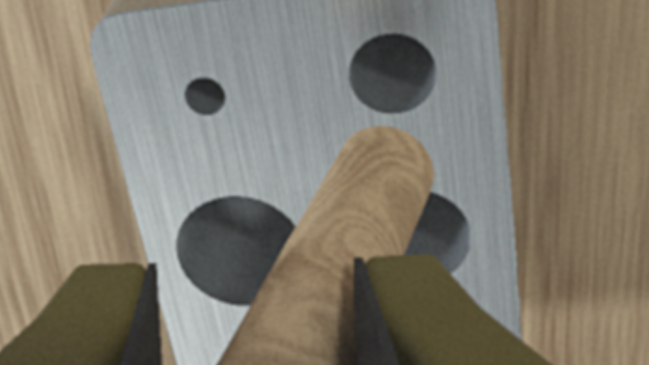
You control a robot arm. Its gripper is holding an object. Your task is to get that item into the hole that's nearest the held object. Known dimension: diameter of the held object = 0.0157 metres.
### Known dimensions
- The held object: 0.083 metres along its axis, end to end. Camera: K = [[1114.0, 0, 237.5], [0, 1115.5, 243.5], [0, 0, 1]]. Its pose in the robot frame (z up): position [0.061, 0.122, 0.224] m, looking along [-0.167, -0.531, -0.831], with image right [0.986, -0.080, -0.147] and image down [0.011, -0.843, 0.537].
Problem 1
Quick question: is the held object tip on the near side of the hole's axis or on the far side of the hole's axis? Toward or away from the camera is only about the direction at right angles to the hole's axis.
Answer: Far side
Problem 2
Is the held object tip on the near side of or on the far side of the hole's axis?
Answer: Far side
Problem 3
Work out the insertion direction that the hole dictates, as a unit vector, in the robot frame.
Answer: [0.00, 0.00, -1.00]
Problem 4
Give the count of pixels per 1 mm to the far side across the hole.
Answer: 5.1
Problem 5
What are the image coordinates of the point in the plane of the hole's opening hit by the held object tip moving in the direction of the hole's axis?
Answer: [391, 85]
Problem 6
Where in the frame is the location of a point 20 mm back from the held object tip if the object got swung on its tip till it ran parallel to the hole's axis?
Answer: [380, 236]
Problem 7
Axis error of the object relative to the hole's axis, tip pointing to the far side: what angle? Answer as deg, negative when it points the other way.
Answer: 0
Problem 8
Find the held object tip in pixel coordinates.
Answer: [385, 170]
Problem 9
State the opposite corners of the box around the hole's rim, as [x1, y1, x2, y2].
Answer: [348, 33, 436, 114]
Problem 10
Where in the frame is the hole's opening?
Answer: [392, 74]
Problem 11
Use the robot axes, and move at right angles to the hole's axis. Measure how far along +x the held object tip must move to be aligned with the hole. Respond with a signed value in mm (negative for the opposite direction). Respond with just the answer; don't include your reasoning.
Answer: 0.1
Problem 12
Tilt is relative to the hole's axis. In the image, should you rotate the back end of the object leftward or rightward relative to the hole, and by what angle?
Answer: Rightward, 11°
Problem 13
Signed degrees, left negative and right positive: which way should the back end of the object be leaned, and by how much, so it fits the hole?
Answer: +11°
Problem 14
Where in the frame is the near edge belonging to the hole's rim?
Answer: [395, 33]
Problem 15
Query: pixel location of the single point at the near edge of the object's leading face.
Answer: [388, 126]
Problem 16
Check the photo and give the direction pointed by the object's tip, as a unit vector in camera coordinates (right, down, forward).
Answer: [0.34, -0.52, 0.79]
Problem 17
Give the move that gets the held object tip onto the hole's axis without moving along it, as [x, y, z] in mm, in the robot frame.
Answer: [0.1, 2.1, 0.0]
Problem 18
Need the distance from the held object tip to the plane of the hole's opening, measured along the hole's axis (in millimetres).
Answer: 32.5 mm
